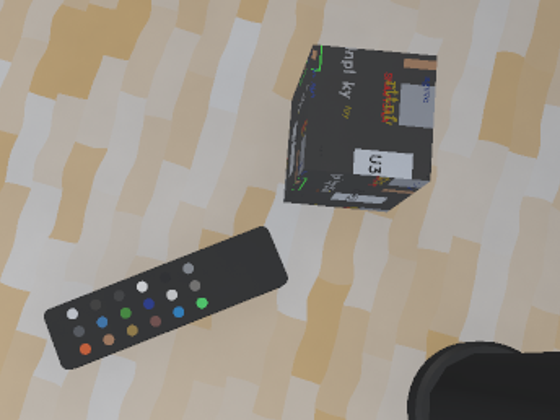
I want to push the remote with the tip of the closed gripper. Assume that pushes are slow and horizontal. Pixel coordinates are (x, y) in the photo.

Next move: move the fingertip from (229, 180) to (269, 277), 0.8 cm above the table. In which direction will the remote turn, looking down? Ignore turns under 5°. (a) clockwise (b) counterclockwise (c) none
a
